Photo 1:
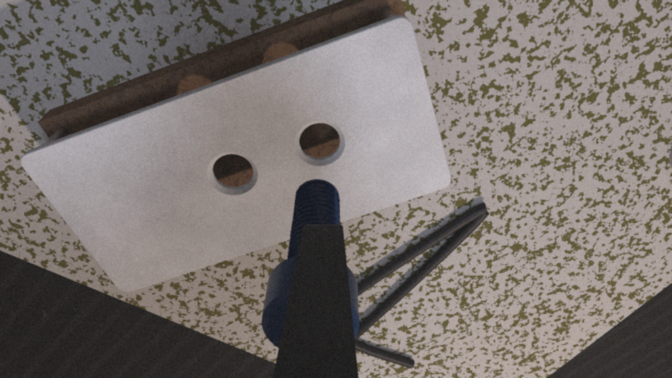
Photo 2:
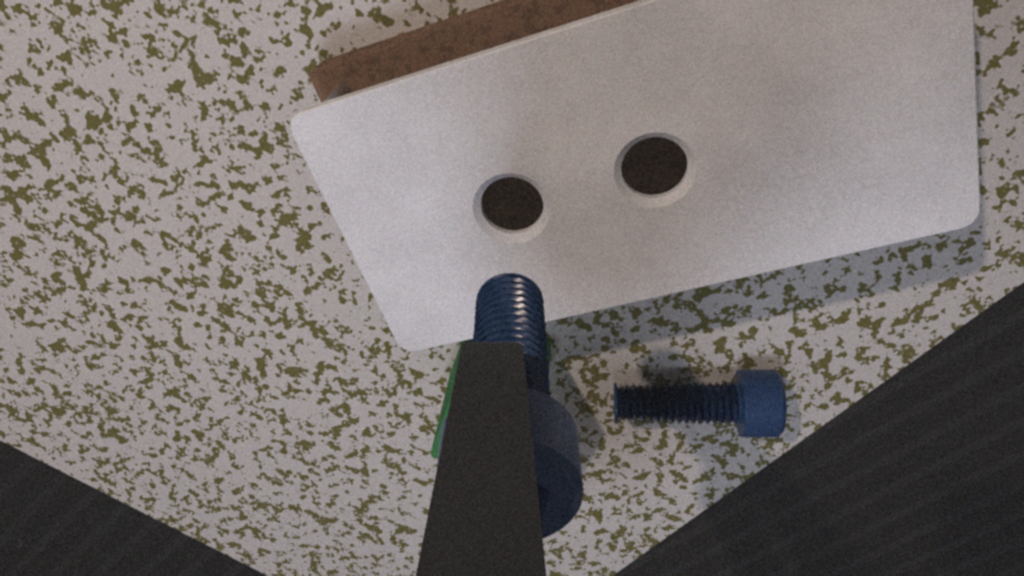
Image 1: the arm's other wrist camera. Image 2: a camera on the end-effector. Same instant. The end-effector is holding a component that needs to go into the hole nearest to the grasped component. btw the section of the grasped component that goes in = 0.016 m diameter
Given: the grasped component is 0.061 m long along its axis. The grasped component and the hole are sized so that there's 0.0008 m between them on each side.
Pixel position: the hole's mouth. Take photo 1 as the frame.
[320, 143]
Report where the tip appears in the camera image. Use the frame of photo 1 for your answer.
[317, 197]
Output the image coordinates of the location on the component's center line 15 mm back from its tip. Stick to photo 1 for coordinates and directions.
[316, 222]
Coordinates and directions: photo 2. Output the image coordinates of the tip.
[509, 300]
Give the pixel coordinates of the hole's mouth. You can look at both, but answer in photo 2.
[511, 209]
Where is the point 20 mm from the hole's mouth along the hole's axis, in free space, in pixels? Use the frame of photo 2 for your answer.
[504, 244]
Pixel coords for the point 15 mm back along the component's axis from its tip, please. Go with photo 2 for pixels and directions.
[509, 338]
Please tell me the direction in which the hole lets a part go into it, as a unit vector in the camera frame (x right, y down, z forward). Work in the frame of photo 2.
[0.09, -0.54, 0.84]
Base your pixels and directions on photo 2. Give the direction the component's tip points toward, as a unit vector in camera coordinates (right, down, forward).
[0.00, -0.53, 0.85]
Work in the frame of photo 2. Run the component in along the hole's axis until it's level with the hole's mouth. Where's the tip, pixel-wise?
[524, 213]
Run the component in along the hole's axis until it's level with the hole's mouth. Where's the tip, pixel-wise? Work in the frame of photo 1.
[311, 141]
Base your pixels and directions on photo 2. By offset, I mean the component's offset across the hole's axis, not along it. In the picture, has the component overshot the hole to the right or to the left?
It has overshot to the right.
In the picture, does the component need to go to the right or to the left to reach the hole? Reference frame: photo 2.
It needs to go to the left.
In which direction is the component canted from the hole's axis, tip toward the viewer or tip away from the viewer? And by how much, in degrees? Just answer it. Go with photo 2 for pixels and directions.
Away, 1°
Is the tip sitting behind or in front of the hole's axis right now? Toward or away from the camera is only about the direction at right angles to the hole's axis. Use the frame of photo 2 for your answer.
Behind
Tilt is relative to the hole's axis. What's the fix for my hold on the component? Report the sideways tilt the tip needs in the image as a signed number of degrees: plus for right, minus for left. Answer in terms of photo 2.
5°
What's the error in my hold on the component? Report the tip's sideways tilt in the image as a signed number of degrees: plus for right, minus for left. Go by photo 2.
-5°
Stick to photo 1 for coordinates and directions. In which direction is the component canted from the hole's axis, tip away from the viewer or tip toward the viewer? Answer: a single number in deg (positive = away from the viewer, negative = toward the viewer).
0
